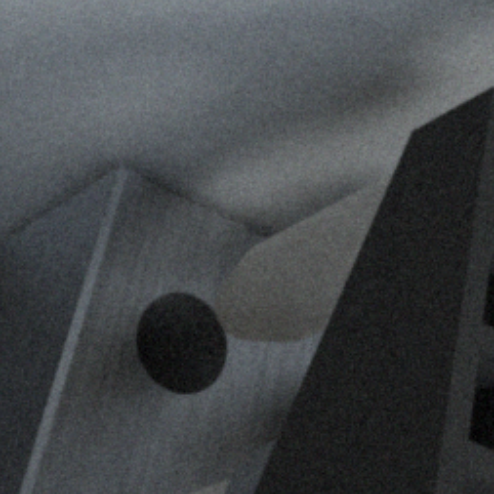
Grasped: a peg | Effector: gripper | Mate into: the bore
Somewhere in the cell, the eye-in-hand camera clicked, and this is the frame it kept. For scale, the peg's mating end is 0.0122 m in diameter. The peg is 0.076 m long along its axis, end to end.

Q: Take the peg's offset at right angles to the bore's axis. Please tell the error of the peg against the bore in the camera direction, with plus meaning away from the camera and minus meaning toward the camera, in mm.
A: +2.3 mm
